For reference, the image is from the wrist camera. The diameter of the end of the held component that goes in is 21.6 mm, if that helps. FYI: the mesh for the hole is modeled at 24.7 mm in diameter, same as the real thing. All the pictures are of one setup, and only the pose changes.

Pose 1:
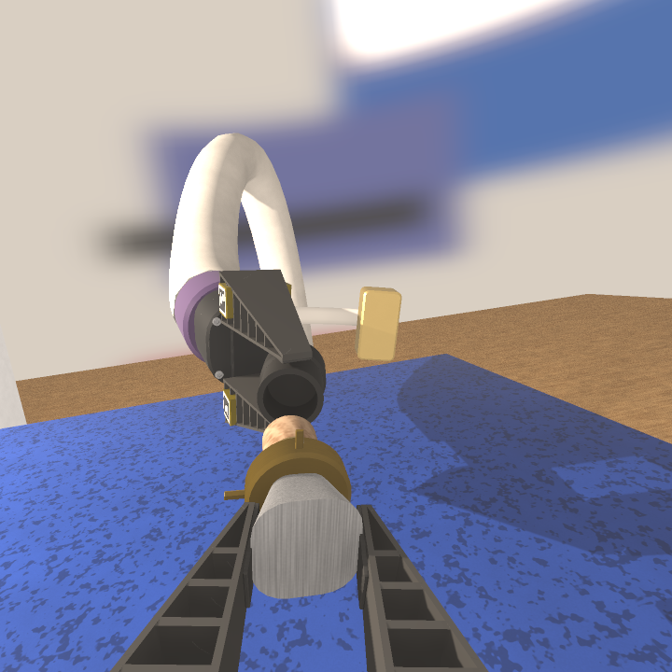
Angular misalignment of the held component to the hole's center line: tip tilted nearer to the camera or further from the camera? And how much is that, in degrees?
Further, 2°

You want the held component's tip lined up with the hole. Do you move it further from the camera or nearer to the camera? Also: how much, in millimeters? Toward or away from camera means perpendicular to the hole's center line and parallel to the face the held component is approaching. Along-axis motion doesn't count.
Nearer, 7 mm

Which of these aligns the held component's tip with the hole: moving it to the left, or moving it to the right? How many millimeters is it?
Left, 2 mm

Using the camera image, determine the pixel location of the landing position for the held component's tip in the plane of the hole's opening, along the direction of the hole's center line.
(292, 413)

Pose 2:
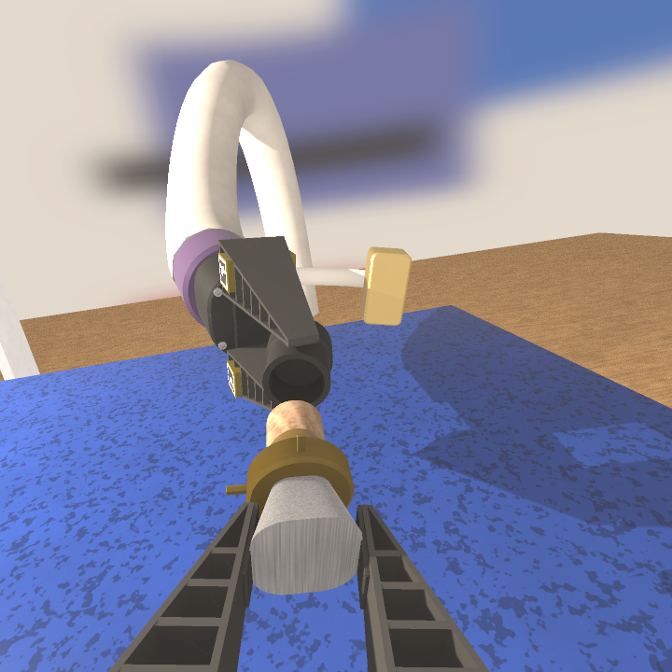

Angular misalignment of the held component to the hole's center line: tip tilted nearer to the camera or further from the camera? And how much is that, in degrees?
Nearer, 1°

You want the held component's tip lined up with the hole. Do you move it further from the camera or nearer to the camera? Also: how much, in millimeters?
Nearer, 4 mm

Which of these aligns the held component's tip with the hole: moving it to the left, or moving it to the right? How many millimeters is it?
0 mm

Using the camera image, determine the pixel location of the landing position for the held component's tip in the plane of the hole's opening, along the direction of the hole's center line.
(296, 391)
